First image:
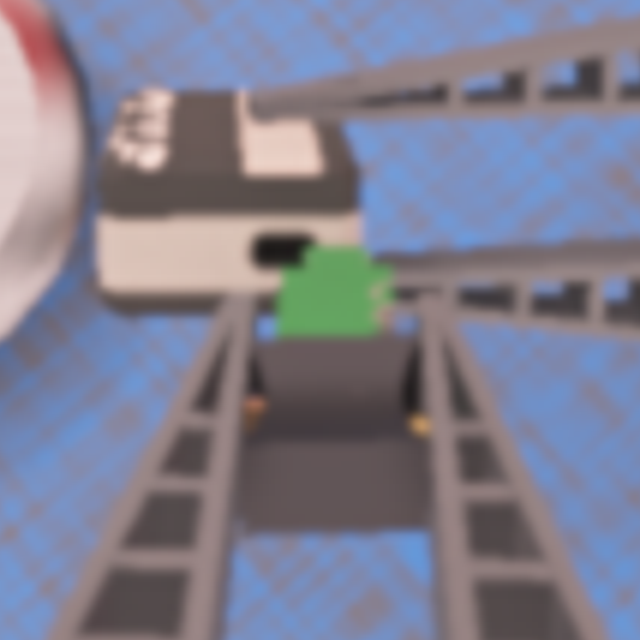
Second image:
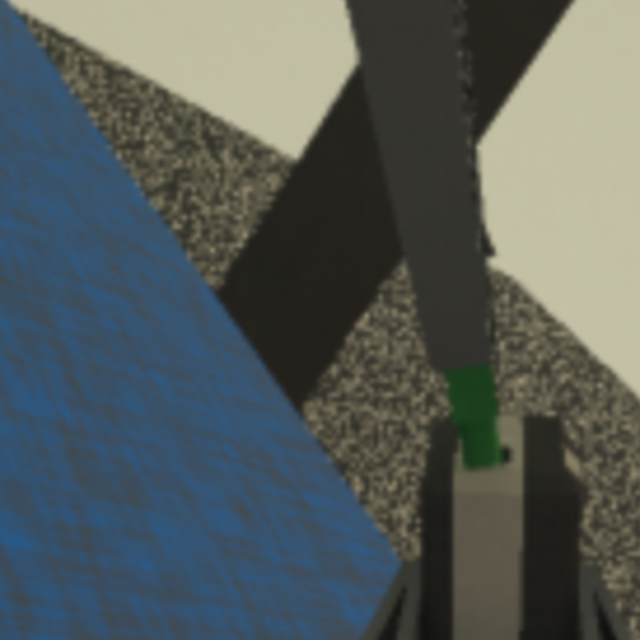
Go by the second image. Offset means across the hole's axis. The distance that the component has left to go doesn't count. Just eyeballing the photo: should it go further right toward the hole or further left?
It should go further right.
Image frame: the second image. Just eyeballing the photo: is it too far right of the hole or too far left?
It's too far left.
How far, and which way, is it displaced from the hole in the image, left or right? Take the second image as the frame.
1.1 mm left
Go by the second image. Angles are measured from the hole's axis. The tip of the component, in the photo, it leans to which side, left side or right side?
right
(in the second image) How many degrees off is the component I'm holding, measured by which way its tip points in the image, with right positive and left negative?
10°
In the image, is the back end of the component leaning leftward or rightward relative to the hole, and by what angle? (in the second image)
Leftward, 10°
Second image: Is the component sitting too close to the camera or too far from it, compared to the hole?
Too close
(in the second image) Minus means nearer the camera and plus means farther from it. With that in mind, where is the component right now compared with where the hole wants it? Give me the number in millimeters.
-5.7 mm
